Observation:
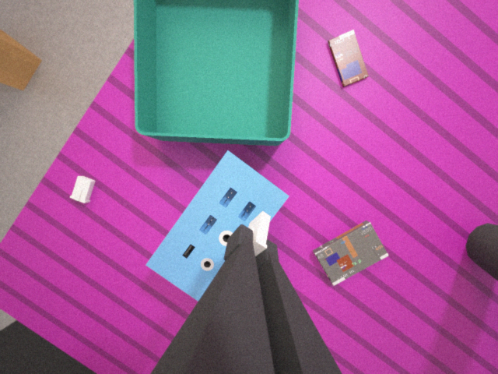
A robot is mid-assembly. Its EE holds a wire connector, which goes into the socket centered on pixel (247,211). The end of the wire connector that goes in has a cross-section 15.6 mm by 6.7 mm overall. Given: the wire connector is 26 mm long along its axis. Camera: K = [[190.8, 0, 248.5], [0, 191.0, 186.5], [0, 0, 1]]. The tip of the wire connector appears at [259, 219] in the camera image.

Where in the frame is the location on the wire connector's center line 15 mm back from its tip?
[255, 236]
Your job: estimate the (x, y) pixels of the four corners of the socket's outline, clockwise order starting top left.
[249, 200], [256, 206], [244, 221], [237, 216]
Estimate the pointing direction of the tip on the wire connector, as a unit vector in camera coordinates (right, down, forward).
[0.21, -0.54, 0.82]
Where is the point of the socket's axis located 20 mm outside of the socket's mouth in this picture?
[246, 217]
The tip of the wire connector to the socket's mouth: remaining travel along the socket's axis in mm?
Hard to tell when looking along the axis: about 11 to 27 mm. A side view would help.
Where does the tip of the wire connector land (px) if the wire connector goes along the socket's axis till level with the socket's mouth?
[258, 211]
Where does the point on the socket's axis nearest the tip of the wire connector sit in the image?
[246, 219]
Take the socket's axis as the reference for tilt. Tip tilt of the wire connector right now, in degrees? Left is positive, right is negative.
-12°
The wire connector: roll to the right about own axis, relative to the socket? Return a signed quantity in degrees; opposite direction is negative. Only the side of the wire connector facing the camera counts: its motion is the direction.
2
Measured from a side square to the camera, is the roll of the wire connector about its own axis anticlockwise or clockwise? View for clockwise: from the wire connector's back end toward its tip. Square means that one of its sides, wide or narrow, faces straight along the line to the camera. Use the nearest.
Clockwise
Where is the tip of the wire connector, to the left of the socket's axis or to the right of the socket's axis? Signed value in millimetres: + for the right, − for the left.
9
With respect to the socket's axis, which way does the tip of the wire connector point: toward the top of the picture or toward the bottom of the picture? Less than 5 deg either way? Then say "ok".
Up
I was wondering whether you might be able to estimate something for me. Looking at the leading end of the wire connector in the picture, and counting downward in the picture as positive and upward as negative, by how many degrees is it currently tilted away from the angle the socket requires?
-28°
